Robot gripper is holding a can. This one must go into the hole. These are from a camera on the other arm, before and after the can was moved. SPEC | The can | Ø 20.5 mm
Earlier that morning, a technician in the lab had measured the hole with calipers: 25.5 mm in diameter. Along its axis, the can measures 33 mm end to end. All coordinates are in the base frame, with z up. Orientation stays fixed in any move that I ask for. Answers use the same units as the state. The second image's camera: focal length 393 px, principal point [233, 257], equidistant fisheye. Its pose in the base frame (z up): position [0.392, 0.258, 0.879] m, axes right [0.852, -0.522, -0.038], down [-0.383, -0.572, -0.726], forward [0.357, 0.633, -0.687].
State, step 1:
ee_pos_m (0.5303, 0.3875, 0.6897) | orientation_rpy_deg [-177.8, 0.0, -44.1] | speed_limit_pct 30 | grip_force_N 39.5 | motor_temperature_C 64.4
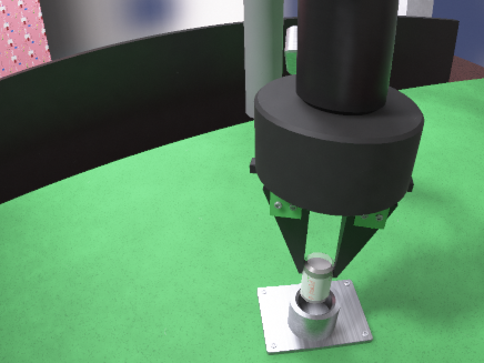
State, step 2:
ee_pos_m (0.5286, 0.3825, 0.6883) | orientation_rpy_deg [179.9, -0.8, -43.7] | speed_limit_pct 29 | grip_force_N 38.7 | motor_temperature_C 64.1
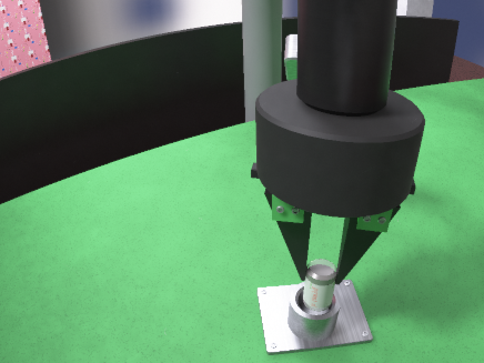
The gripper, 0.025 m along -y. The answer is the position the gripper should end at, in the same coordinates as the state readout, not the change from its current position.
(0.5286, 0.3575, 0.6883)
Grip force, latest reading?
38.7 N
